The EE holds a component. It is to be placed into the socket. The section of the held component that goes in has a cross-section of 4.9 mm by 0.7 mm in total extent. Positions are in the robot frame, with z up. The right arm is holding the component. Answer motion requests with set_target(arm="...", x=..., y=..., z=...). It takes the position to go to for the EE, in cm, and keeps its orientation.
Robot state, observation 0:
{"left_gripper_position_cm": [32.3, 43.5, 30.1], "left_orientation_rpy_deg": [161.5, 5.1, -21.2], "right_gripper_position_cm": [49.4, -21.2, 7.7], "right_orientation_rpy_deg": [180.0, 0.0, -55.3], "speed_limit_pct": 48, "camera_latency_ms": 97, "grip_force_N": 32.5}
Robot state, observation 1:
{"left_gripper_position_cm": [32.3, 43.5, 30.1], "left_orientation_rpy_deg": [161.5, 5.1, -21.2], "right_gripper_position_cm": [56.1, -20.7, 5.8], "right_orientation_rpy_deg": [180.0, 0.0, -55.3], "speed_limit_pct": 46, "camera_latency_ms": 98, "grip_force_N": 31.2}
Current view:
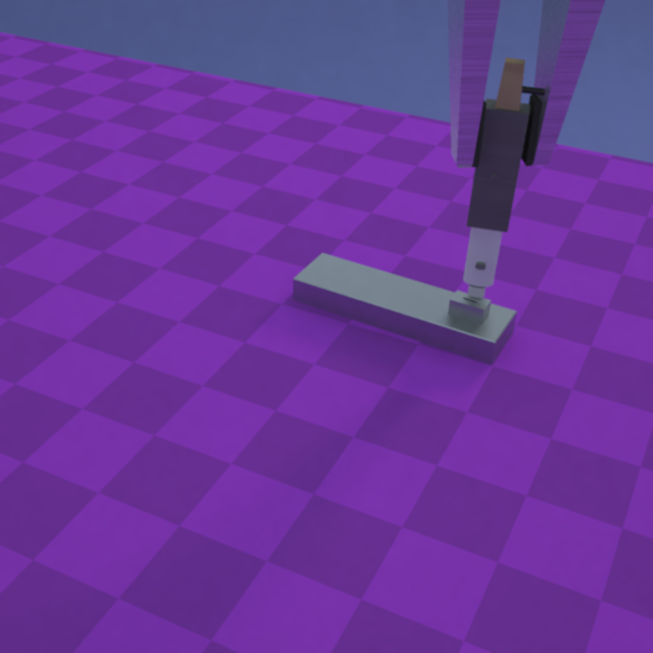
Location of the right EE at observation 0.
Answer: [49.4, -21.2, 7.7]
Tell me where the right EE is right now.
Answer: [56.1, -20.7, 5.8]
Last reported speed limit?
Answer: 46%
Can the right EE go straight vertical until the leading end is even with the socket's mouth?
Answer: set_target(arm="right", x=56.1, y=-20.7, z=5.8)
